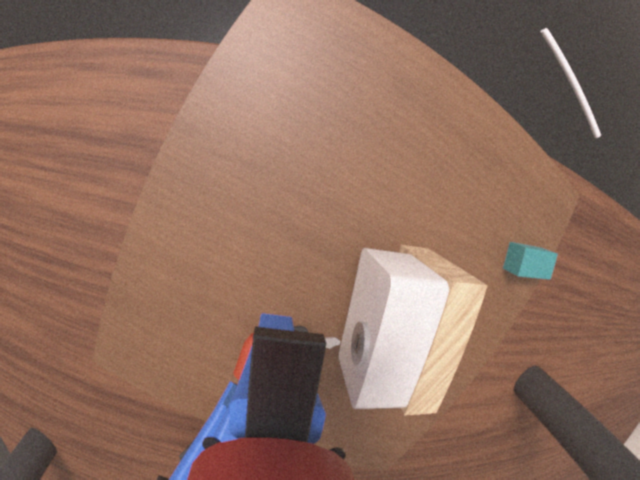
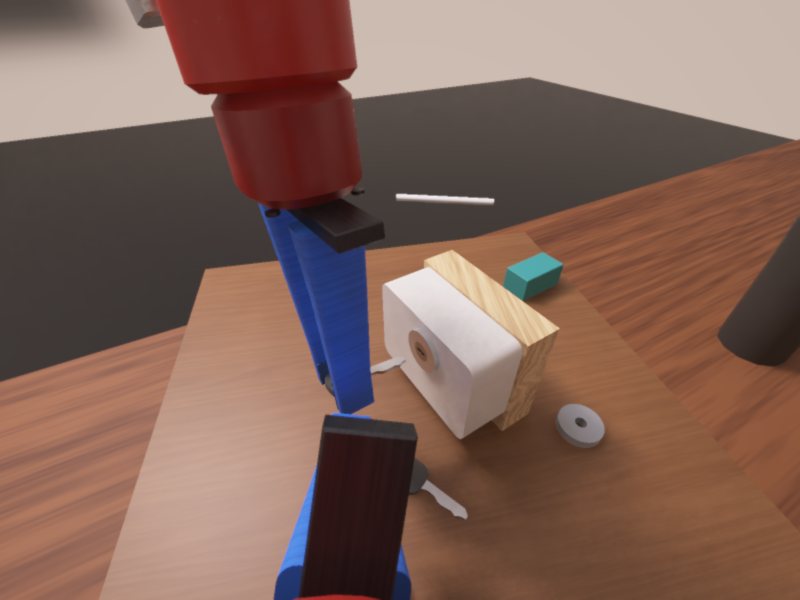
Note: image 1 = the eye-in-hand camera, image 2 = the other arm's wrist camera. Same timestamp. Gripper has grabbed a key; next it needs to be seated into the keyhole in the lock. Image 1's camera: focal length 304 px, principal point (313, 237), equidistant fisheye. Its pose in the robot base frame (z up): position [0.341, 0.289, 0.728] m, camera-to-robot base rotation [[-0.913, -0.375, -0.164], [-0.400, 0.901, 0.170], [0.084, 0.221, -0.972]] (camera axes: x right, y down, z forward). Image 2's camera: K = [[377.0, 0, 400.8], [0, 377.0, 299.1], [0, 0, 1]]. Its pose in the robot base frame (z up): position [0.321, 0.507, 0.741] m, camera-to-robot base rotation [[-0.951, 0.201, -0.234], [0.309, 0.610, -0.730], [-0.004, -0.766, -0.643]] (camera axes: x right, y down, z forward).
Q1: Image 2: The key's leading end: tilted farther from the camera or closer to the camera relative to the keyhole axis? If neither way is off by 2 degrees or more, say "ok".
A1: Farther
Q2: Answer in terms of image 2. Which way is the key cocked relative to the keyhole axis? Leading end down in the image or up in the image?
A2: Down
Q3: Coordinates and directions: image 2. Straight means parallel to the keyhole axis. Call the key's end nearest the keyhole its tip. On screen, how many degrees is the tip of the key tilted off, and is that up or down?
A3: 4°, down
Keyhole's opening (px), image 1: (357, 343)
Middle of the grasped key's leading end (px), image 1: (339, 342)
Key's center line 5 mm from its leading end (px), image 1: (331, 342)
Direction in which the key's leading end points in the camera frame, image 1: [0.96, 0.05, 0.29]
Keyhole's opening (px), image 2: (420, 351)
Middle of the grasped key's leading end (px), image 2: (404, 359)
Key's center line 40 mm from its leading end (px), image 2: (343, 383)
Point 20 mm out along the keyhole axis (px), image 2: (392, 365)
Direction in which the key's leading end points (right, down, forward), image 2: [0.80, -0.22, 0.55]
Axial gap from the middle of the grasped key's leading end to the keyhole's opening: 11.4 mm
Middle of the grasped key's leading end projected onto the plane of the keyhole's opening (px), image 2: (421, 351)
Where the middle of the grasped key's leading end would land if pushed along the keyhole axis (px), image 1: (357, 343)
